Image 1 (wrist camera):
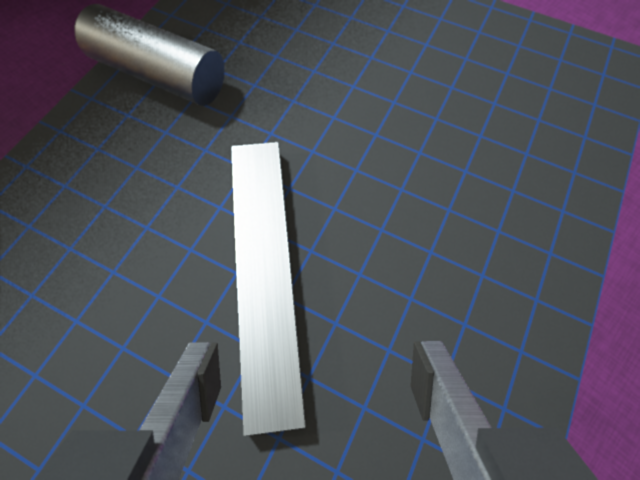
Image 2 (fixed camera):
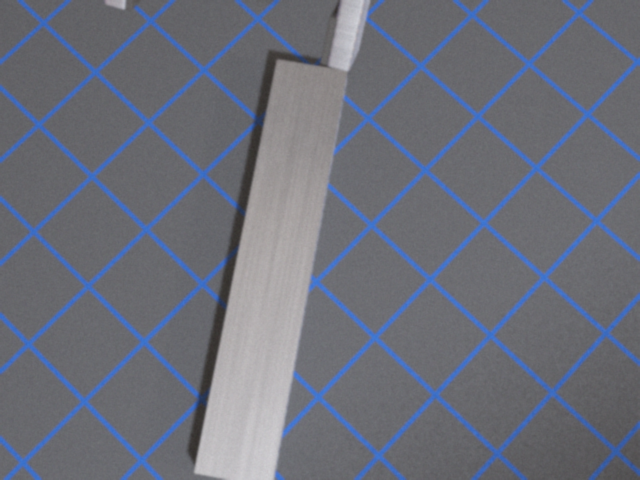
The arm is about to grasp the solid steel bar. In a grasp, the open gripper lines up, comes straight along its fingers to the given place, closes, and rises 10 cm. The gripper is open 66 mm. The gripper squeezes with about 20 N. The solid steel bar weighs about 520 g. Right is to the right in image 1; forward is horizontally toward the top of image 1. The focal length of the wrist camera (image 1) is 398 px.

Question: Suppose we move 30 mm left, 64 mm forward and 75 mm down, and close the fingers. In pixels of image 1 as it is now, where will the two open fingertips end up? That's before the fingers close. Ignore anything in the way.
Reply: (206, 264) and (320, 263)

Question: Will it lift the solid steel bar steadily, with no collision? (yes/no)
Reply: yes

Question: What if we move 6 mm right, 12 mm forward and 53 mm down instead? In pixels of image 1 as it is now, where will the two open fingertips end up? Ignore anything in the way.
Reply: (260, 351) and (398, 350)

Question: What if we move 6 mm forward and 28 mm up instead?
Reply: (200, 330) and (431, 329)

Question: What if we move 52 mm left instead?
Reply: (67, 364) and (260, 363)

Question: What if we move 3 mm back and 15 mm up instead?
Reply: (208, 370) and (423, 369)

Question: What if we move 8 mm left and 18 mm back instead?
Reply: (190, 423) and (393, 421)

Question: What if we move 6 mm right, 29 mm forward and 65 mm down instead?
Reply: (265, 319) and (391, 319)

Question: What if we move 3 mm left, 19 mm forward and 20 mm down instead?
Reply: (228, 321) and (390, 321)
